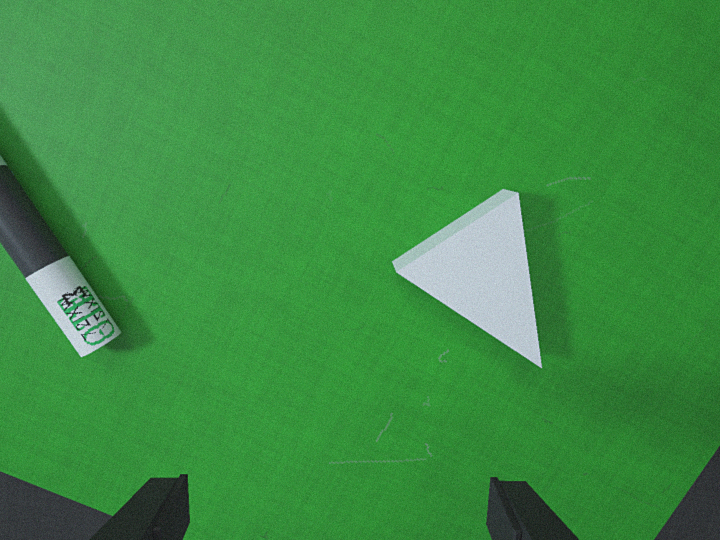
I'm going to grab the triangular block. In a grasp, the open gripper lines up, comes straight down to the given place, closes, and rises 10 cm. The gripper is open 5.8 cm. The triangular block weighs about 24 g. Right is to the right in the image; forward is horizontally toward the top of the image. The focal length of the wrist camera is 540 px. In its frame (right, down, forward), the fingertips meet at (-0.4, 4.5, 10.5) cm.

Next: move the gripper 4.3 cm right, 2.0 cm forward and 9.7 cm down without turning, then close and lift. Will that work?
Yes.

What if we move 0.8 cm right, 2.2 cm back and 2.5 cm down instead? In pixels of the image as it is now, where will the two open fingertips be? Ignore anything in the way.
(255, 513) and (488, 515)

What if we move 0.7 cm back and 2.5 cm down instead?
(220, 458) and (460, 460)
